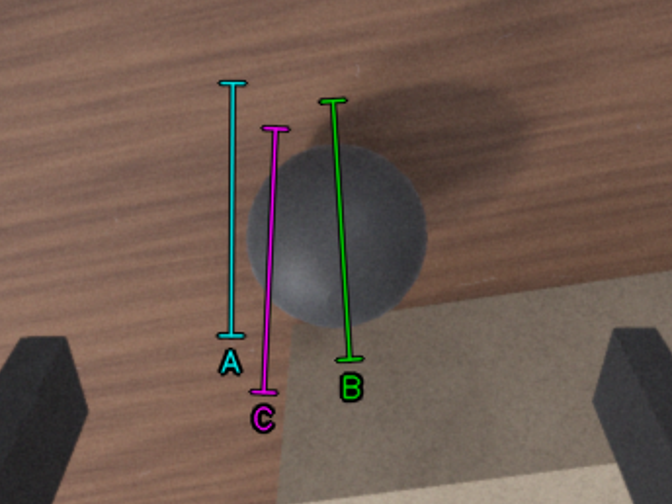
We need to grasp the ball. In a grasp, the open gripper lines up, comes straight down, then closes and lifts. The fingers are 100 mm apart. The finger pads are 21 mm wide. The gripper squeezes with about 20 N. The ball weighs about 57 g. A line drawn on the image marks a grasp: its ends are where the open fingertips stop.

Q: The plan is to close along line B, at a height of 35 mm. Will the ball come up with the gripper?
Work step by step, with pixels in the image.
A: Open fingertips: (333, 100) and (349, 359)
Way in: clear.
The fingers overlap it by 21 mm from their tips.
Width at the pads: 54 mm
Once gripped, the pads press on it about 10° from head-on.
Weight: about 57 g
Center of mass: (337, 233), 2 mm horizontally from the middle of where it's gripped
The pads can hold that.
Answer: Yes.
